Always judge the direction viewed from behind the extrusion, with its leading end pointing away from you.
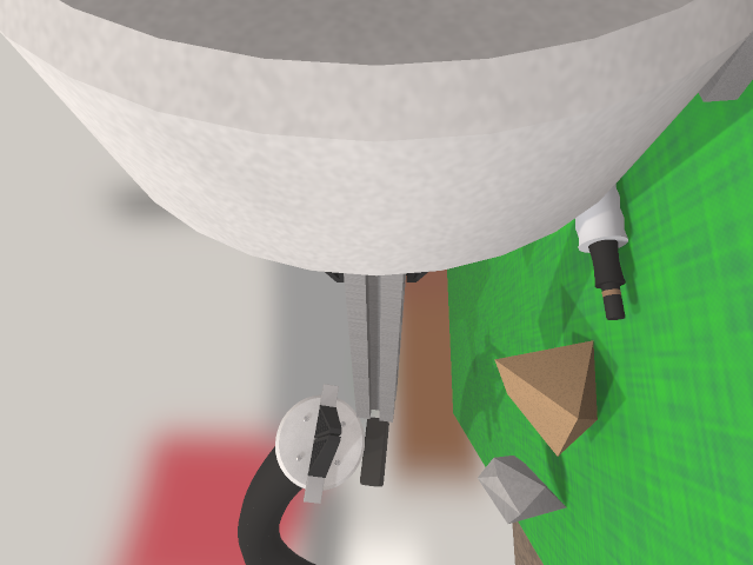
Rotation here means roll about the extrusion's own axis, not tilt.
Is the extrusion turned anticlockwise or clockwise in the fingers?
Clockwise
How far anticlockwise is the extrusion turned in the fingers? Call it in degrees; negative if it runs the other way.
-9
